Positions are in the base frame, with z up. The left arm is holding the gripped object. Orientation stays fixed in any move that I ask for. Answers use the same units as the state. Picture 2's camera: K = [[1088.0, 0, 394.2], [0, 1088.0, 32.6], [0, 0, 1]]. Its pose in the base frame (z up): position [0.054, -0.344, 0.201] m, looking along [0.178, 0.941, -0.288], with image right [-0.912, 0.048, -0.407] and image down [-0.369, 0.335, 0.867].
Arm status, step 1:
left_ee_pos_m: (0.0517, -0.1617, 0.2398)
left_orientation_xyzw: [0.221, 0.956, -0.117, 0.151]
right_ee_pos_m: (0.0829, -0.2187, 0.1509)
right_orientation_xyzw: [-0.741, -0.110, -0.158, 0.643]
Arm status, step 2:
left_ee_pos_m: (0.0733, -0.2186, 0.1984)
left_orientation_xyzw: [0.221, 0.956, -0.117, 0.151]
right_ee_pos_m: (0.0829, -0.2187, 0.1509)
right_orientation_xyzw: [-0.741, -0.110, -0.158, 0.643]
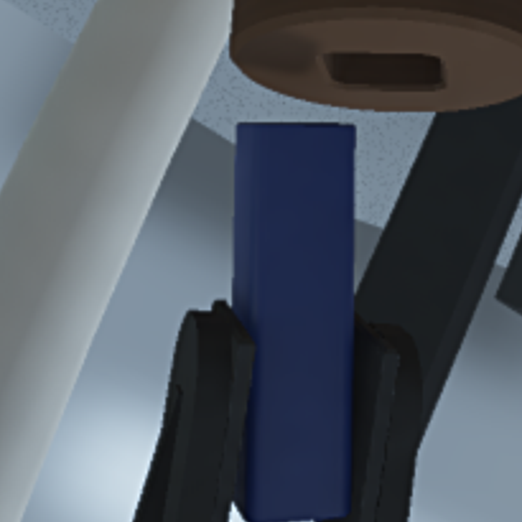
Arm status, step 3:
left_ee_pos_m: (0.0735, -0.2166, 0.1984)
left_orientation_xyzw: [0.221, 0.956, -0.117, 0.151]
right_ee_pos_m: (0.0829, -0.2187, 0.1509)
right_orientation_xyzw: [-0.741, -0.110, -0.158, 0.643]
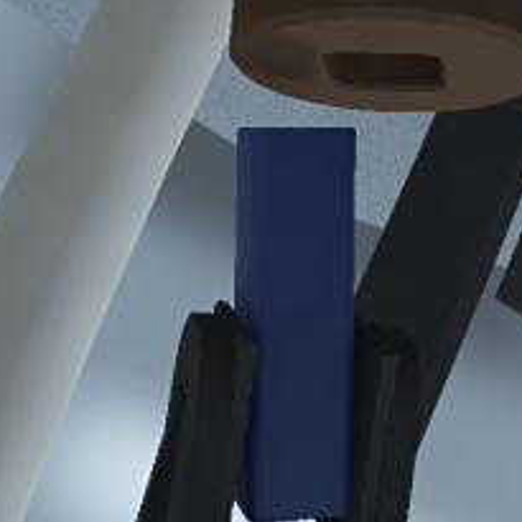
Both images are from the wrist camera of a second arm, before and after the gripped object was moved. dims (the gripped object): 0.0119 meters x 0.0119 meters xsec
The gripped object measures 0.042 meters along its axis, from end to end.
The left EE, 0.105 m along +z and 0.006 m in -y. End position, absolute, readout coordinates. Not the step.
(0.0735, -0.2226, 0.3034)
